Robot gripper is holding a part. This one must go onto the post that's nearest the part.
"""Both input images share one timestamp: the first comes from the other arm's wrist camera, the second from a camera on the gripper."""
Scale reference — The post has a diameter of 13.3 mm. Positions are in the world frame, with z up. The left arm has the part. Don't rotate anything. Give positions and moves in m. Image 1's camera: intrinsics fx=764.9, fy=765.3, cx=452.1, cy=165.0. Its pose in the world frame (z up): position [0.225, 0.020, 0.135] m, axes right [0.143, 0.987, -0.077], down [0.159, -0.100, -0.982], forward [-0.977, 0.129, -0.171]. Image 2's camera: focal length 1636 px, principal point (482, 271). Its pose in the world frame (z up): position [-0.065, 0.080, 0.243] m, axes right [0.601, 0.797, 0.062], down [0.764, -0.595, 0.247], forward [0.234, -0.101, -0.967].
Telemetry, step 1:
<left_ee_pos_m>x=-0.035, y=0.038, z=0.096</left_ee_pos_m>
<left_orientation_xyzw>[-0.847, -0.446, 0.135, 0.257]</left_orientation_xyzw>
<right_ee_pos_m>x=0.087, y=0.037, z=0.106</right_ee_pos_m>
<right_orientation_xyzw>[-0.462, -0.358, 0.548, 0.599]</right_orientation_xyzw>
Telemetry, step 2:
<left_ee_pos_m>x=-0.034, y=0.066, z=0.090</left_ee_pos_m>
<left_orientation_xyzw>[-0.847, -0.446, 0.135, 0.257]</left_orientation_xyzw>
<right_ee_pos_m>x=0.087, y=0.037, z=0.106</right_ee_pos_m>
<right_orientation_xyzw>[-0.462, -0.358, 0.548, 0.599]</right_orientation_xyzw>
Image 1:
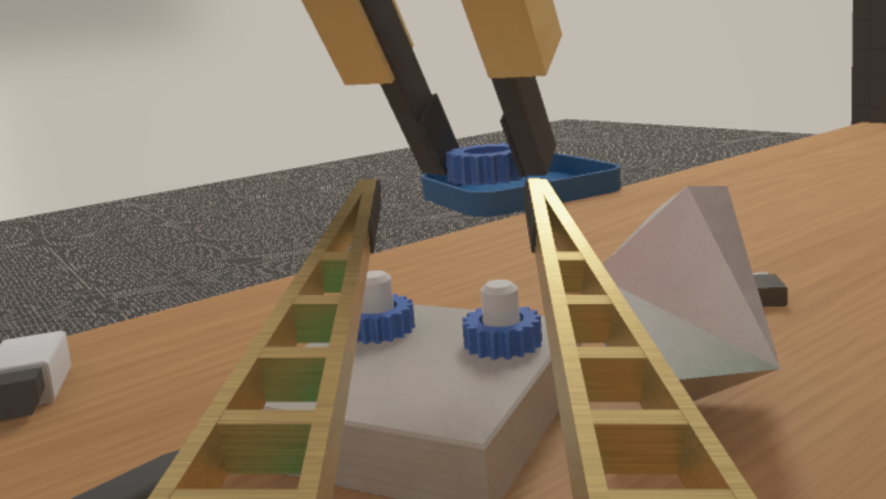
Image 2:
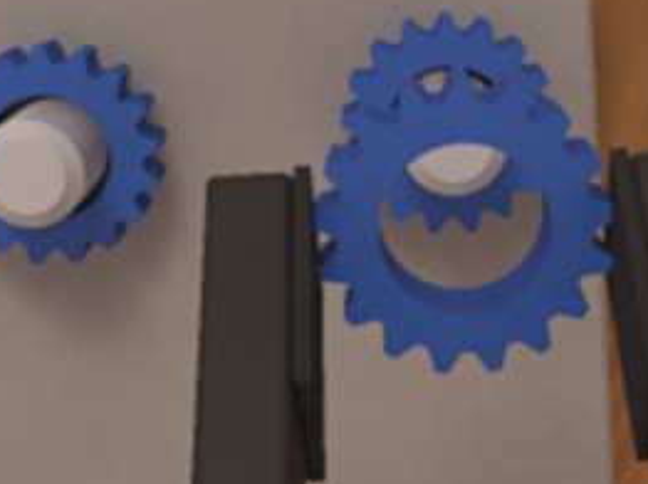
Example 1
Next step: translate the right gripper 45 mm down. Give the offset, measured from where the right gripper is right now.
x=0.000, y=0.000, z=-0.045
